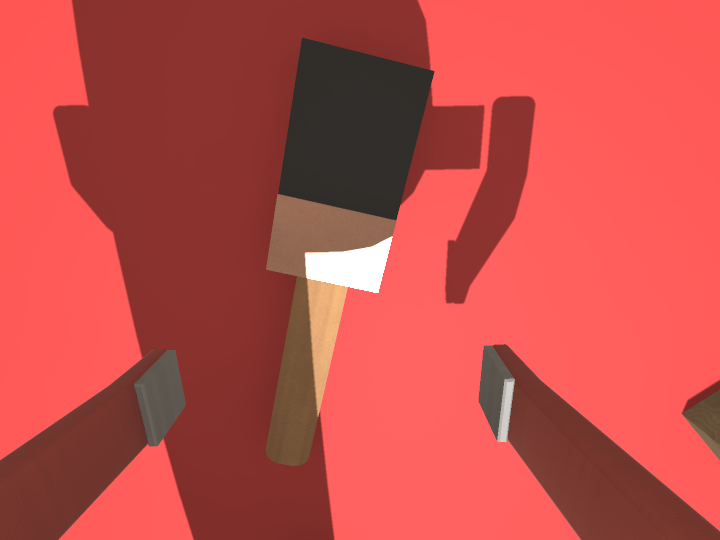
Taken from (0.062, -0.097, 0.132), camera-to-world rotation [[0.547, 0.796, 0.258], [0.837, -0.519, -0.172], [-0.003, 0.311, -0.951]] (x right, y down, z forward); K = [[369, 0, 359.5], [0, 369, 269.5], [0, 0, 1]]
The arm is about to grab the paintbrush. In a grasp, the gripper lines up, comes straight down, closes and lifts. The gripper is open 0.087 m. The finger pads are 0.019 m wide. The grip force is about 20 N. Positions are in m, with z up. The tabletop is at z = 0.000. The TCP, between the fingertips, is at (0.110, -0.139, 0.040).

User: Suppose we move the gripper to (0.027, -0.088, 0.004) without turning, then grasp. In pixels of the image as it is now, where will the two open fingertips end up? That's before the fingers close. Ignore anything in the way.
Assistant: (178, 33) and (466, 26)

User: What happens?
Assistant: A finger catches its edge, and pushes it aside.
